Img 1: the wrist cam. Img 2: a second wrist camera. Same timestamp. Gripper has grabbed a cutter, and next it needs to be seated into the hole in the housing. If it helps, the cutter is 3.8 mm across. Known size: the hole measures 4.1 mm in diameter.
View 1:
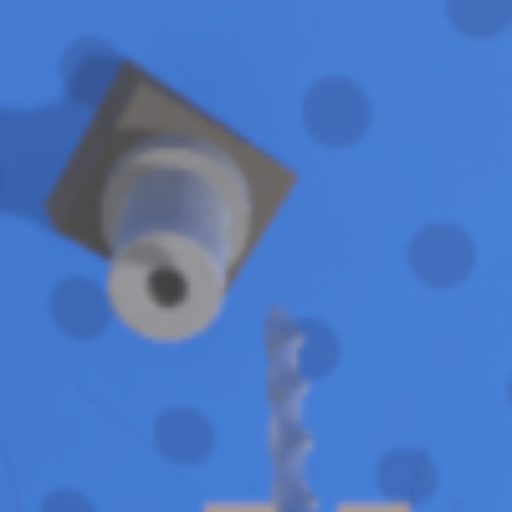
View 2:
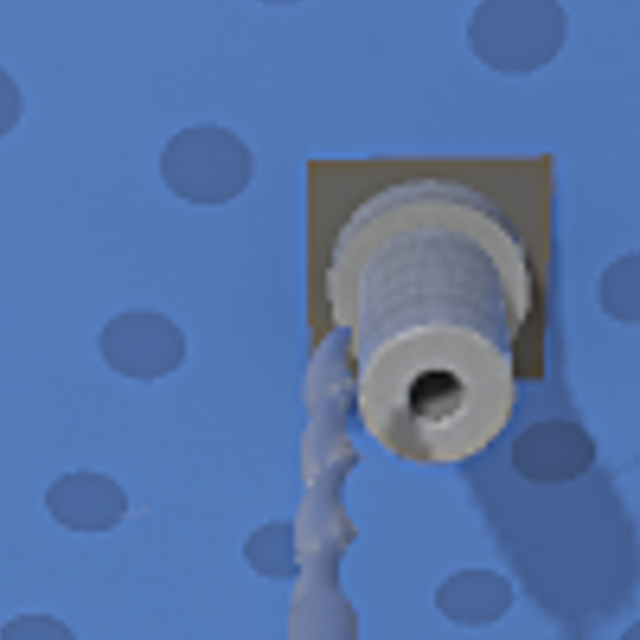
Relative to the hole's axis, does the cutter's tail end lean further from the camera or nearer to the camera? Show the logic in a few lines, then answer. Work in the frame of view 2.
If it were straight, the cutter would be seen about 27° from end-on
It's seen about 25° from end-on
Its tail end leans 27 - 25 = 2° nearer to the camera, so its leading end points further from the camera
So: nearer

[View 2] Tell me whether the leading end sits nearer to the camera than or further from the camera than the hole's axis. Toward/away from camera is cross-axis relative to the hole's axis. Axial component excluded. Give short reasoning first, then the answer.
View 2: leading end at (335, 347), hole at (436, 398)
View 1: leading end at (283, 320), hole at (165, 289)
Let g be the gap along the axis, d the offset away from view 2's camera, and s the offset to the right in view 2
s ≈ -6.9 mm
In view 2 it looks -3.9 mm out along the axis: 0.47 g + 0.88 d + 0.04 s = -3.9
In view 1 it looks 1.0 mm out along the axis: 0.43 g - 0.29 d + 0.86 s = 1.0
Solving: g = 9.8 mm, d = -9.4 mm
So: nearer
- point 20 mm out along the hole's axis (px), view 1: (150, 388)
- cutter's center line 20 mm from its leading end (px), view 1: (290, 428)
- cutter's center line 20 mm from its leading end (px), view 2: (328, 490)
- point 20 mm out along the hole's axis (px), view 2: (447, 542)
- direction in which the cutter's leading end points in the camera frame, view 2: [0.04, -0.60, 0.80]
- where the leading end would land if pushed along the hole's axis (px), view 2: (334, 283)
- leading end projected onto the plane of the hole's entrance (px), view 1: (284, 275)

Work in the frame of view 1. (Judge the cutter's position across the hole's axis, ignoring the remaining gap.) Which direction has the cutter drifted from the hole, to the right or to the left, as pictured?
It has drifted to the right.

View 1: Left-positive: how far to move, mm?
11.2 mm
